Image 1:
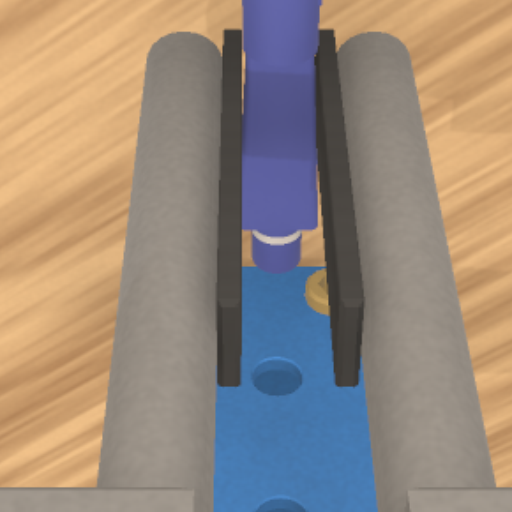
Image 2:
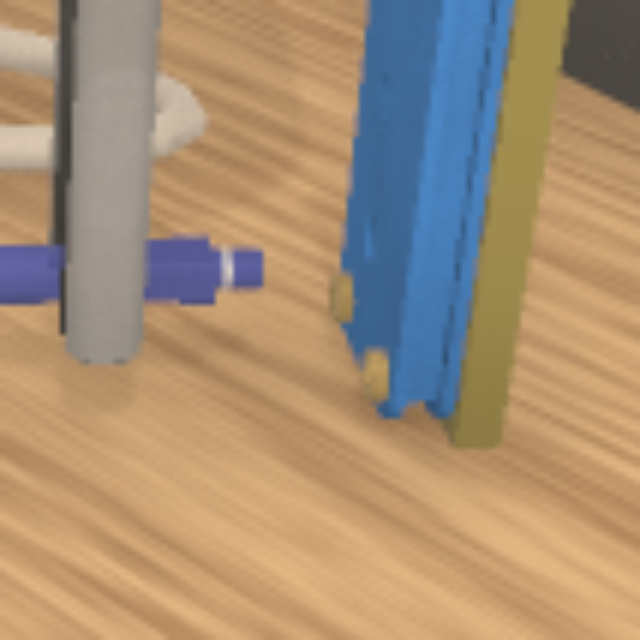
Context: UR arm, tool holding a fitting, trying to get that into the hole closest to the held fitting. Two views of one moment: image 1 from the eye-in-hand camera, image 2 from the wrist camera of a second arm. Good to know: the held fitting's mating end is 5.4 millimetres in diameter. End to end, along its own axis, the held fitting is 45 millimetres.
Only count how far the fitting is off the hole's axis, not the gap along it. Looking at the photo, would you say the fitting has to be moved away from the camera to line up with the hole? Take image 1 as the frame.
No
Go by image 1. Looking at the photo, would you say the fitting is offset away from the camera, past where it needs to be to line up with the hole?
Yes
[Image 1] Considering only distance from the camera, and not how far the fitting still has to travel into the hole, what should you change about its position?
Move it closer to the camera
